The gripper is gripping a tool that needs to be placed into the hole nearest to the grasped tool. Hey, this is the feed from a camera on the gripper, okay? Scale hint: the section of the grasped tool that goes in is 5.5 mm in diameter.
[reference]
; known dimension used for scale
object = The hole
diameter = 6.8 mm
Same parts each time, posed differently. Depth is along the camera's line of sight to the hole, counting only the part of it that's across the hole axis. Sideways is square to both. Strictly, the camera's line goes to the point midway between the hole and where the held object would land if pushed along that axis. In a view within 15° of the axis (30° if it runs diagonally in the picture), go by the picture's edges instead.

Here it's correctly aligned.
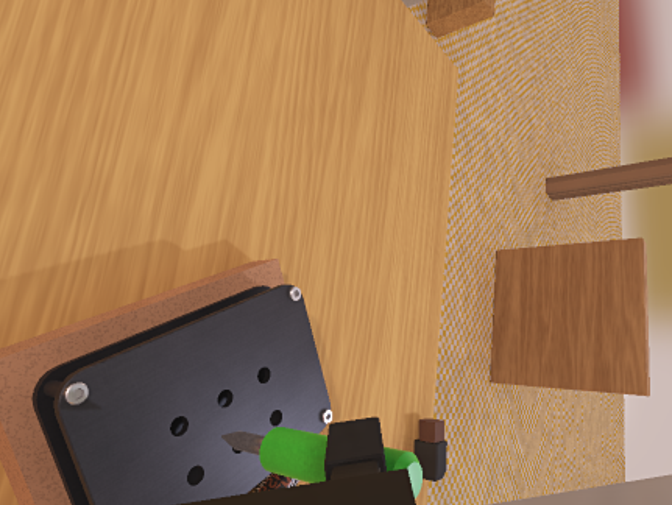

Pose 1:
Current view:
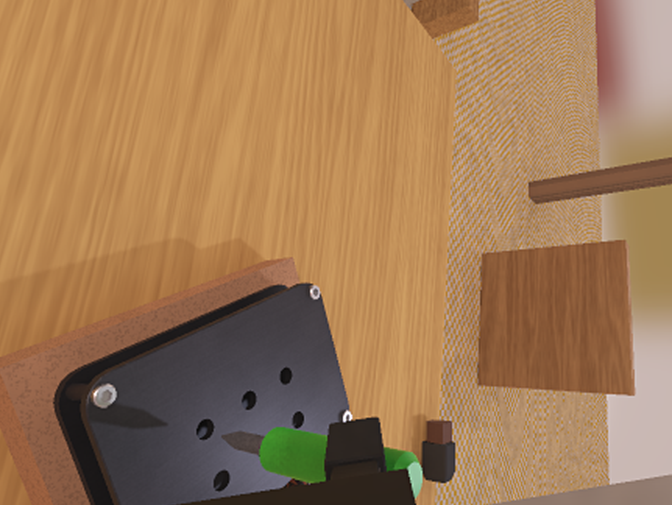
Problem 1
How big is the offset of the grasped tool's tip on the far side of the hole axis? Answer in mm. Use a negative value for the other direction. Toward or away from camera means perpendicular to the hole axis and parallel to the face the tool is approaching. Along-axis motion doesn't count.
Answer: -1.5
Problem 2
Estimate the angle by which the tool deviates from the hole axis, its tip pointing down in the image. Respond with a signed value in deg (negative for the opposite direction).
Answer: -1.6
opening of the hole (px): (205, 429)
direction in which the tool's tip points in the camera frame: [-0.81, 0.05, 0.58]

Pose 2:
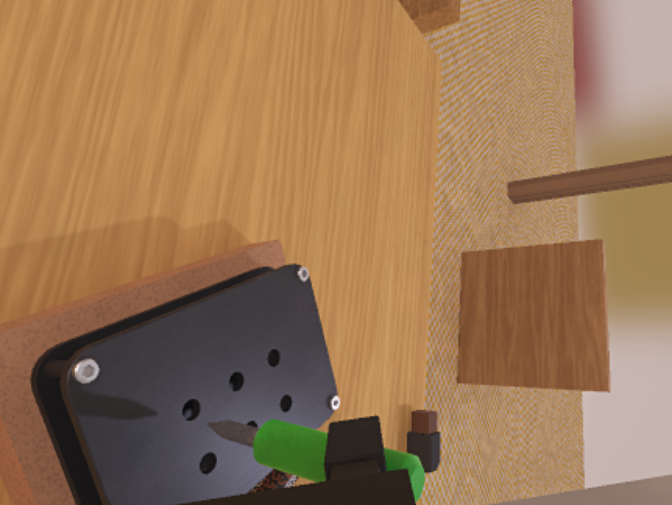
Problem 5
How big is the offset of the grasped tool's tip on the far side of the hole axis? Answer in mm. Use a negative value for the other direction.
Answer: -0.4
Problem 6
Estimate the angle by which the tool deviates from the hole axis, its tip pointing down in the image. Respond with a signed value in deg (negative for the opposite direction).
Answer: -5.3
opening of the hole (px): (191, 409)
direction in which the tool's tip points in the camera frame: [-0.86, -0.04, 0.50]

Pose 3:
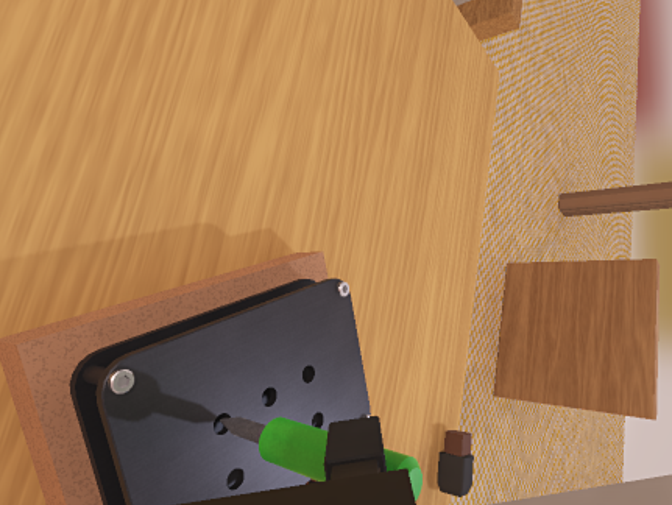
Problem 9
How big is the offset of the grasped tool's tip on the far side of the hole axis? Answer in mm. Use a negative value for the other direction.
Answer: -1.3
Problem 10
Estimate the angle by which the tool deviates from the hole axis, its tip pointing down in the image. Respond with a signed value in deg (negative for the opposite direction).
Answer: -2.3
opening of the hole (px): (222, 424)
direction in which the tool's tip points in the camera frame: [-0.82, -0.04, 0.58]
